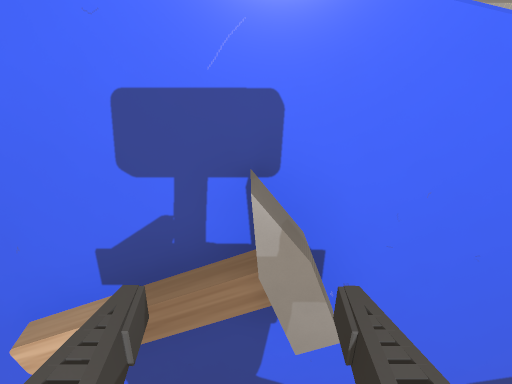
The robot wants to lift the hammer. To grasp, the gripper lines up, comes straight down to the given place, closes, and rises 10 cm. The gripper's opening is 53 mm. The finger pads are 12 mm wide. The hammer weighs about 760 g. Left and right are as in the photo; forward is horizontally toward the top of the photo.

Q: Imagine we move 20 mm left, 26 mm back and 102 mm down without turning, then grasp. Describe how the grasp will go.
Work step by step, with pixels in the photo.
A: Open fingertips: [160, 205] and [257, 206]
Their height above the table: 16 mm
Way in: a finger hits the hammer at [258, 210].
Answer: A finger hits the hammer on the way in.

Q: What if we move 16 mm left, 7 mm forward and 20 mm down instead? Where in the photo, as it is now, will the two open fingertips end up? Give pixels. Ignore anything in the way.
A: [109, 241] and [275, 242]

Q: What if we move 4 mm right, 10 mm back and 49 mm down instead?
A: [188, 234] and [317, 235]

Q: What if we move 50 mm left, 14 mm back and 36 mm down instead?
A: [43, 262] and [182, 263]

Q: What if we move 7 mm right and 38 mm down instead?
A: [191, 227] and [333, 229]

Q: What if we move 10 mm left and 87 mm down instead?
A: [168, 174] and [277, 175]

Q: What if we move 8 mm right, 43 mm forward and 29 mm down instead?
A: [179, 122] and [356, 124]

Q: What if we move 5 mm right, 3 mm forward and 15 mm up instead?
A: [153, 336] and [371, 336]
